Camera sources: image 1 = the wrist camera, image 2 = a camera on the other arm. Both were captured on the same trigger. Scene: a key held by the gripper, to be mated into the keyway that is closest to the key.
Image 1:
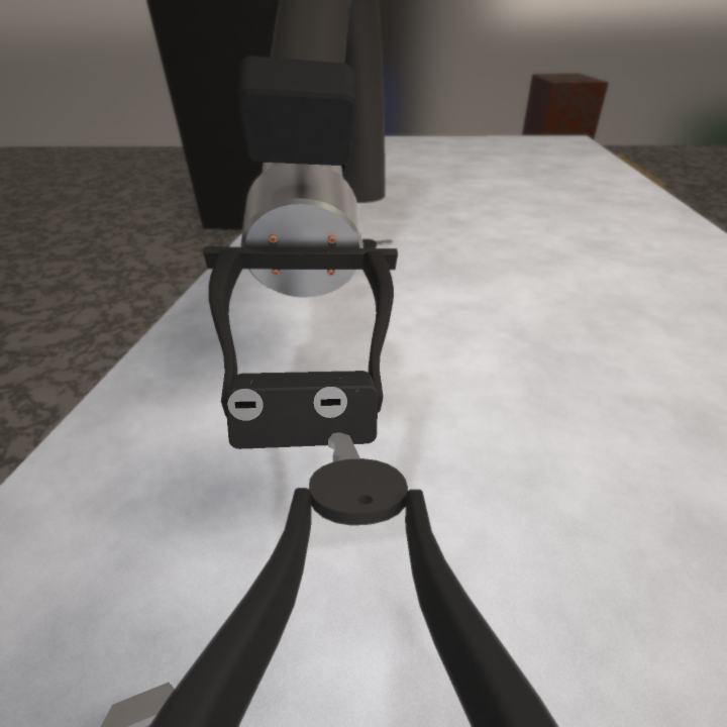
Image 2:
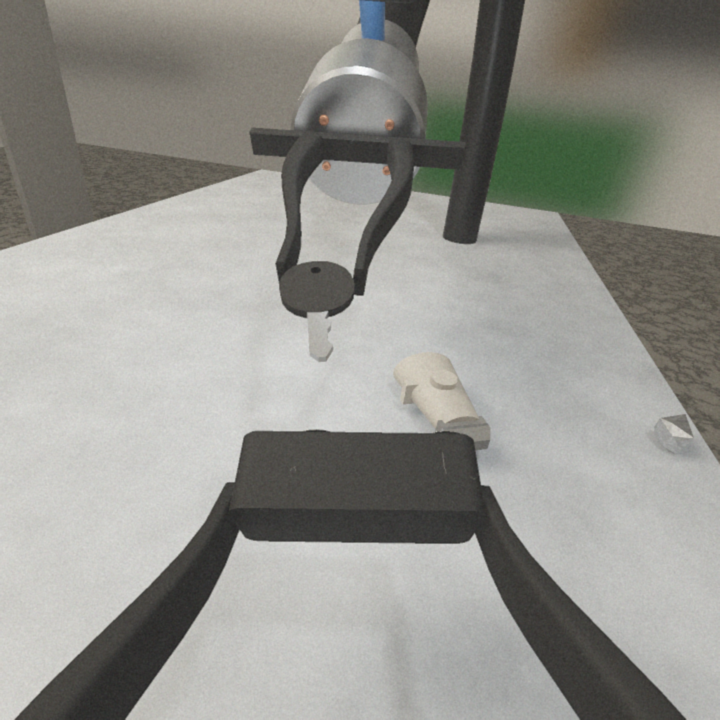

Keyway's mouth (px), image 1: [330, 402]
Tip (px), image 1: [336, 436]
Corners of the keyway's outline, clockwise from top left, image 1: [320, 399], [340, 398], [340, 405], [320, 406]
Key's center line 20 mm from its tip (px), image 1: [348, 464]
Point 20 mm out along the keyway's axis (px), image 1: [333, 422]
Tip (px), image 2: [322, 359]
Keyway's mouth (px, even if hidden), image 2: [318, 441]
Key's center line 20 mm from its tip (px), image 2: [319, 315]
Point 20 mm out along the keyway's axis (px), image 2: [322, 383]
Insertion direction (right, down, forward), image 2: [-0.01, 0.78, -0.62]
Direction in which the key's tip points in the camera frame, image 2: [0.11, 0.78, -0.62]
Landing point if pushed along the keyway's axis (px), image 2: [315, 443]
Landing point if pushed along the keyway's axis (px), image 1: [332, 404]
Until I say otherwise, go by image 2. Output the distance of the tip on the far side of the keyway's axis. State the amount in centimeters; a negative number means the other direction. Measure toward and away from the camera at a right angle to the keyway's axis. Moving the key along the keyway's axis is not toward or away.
0.1
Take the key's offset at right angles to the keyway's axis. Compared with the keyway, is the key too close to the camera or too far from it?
Too far
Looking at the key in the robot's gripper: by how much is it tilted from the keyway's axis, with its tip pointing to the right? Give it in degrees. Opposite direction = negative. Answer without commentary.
6.8
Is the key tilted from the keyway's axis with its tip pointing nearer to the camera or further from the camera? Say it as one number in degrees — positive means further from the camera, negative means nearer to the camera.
-0.8
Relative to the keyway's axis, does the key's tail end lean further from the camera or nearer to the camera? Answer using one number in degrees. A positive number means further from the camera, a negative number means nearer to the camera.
0.8
